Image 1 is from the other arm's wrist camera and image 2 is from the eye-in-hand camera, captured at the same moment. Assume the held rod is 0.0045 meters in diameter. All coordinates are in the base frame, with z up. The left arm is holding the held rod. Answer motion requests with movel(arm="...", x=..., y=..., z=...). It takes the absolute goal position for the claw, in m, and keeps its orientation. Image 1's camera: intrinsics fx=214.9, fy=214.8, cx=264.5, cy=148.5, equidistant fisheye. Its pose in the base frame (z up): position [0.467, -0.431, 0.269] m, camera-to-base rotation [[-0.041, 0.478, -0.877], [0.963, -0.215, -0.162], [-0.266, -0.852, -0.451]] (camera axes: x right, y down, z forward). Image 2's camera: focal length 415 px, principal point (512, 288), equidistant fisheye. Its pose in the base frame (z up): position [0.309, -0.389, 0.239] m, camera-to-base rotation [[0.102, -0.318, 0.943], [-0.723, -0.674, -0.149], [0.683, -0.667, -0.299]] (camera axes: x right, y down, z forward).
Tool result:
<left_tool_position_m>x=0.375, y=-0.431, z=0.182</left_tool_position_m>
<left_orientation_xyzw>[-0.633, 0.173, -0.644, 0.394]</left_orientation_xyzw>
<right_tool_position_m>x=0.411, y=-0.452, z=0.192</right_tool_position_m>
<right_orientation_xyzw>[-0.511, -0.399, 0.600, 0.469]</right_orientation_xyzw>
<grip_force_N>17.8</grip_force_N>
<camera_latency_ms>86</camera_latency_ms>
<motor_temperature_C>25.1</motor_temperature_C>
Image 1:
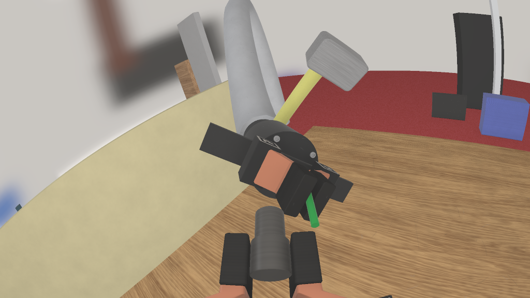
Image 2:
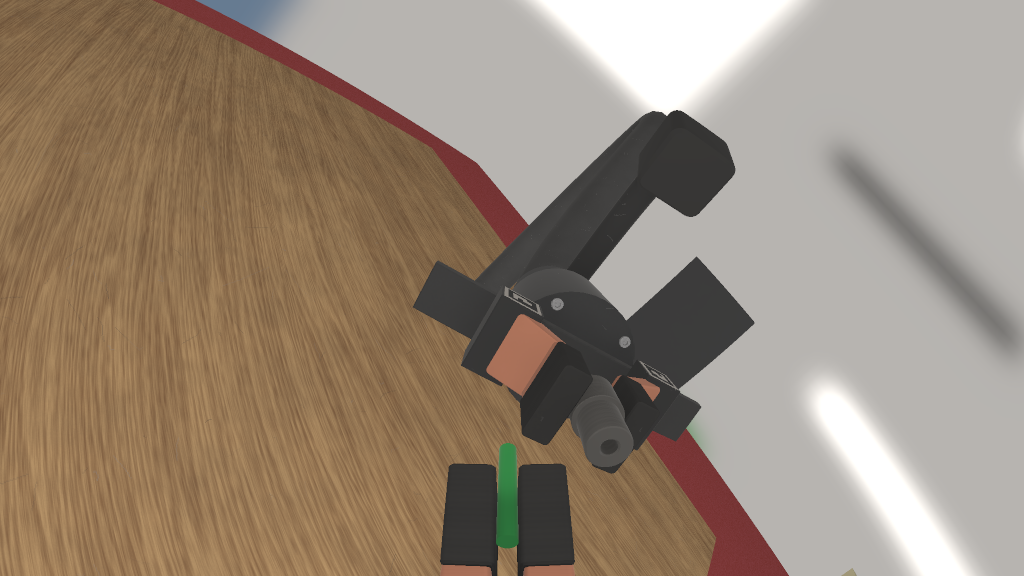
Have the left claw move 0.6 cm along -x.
movel(arm="left", x=0.369, y=-0.431, z=0.182)
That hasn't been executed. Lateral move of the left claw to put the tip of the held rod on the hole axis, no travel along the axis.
movel(arm="left", x=0.378, y=-0.451, z=0.200)
